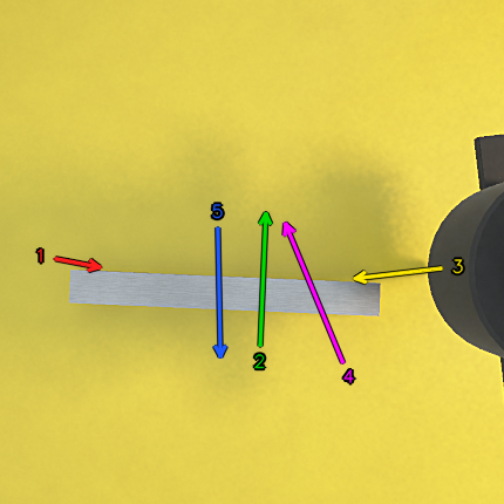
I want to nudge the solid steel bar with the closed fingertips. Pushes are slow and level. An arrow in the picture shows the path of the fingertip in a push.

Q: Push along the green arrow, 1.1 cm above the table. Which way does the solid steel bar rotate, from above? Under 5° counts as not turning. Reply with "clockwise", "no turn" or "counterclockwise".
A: counterclockwise
